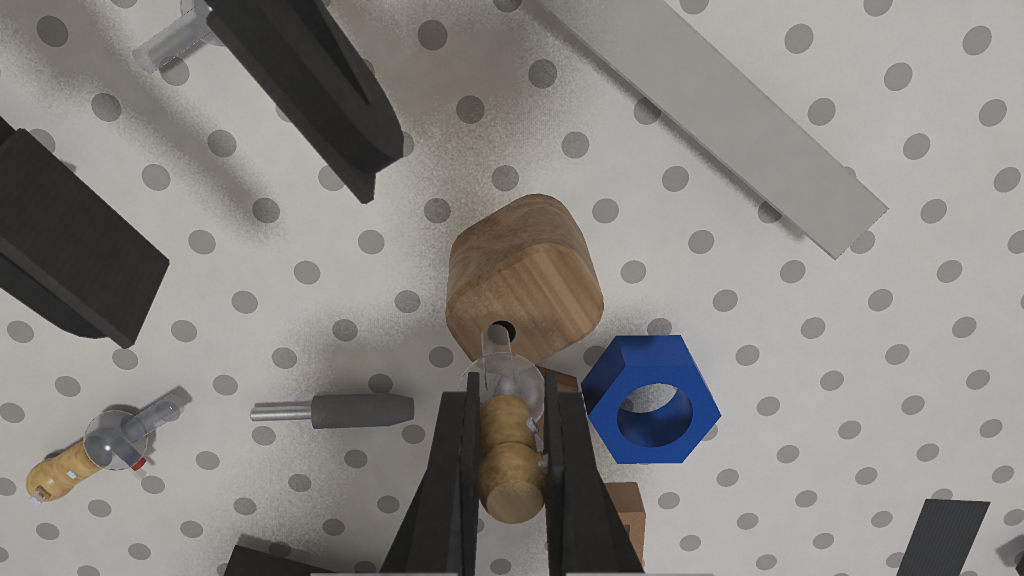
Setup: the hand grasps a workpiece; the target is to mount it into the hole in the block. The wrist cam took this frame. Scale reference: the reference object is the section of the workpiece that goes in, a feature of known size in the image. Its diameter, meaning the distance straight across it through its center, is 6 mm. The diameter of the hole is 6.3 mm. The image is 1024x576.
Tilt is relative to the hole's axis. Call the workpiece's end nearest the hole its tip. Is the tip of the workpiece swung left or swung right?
It's swung left.
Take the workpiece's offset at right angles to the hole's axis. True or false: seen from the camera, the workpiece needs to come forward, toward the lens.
False
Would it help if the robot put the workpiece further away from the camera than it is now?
Yes
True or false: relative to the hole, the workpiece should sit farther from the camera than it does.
True
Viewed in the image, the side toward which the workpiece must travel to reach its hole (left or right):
Right
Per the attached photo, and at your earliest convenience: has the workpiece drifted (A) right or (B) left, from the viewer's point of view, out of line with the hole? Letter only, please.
B
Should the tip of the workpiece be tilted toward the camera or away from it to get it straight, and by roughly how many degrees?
Away from the camera, 2°
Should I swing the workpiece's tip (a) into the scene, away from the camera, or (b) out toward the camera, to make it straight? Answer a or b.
a
